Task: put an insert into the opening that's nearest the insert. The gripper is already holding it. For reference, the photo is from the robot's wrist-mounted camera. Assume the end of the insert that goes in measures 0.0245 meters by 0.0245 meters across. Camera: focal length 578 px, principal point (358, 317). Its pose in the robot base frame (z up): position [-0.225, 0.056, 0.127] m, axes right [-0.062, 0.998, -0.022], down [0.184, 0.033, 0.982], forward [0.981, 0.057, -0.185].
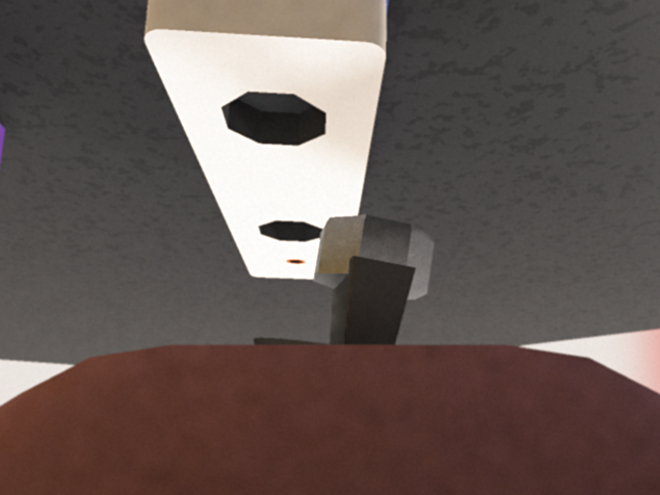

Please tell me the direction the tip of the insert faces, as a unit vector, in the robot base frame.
[-0.07, 0.13, -0.99]

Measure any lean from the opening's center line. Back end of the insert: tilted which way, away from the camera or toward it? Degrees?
Away from the camera, 4°

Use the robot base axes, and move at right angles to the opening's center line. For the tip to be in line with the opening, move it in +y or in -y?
-y

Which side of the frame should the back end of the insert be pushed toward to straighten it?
Right

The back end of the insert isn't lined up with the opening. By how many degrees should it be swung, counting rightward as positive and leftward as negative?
+7°

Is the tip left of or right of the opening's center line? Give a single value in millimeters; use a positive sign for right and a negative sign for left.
+25.1

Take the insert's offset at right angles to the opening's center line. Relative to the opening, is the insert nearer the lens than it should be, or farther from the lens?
Nearer

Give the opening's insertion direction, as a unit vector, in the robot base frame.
[0.00, 0.00, -1.00]

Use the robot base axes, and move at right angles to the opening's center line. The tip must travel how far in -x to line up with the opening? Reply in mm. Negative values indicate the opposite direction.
-8.5

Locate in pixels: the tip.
(377, 232)

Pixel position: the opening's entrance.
(275, 121)

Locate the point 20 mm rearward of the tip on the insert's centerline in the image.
(363, 318)

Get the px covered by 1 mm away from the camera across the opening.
2.1

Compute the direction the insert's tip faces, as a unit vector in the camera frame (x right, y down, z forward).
[0.15, -0.98, 0.12]

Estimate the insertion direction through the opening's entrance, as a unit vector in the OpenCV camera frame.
[0.02, -0.98, 0.19]

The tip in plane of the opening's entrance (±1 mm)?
No

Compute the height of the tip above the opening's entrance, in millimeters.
31.0 mm

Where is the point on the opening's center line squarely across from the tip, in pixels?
(269, 239)

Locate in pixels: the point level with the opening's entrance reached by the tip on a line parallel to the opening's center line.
(379, 108)

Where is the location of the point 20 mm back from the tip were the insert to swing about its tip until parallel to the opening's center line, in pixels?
(375, 318)

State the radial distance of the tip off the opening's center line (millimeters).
26.6 mm
